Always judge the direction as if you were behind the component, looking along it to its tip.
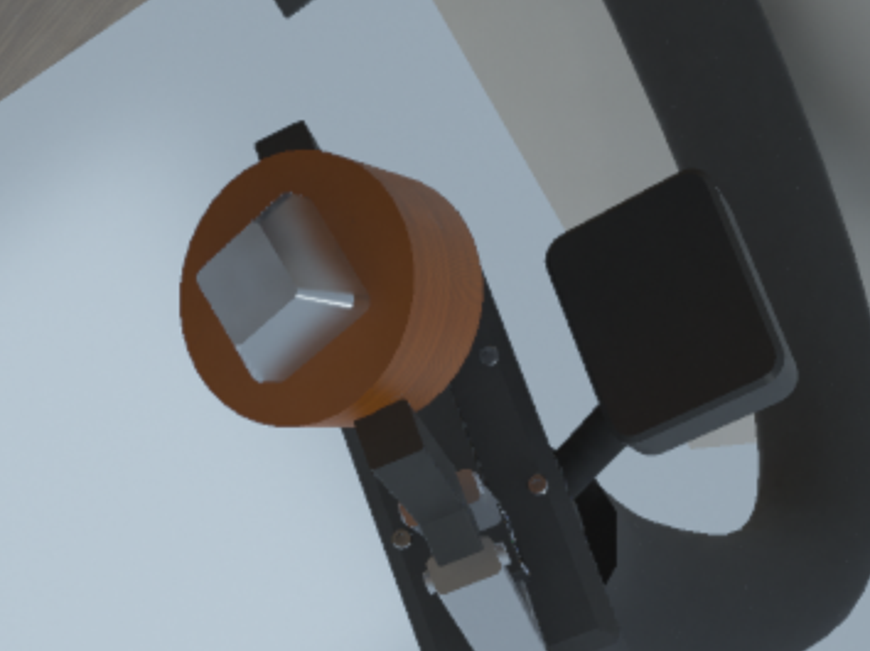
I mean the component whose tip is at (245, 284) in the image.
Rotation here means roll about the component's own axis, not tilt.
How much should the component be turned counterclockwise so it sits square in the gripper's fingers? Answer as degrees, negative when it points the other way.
8.5
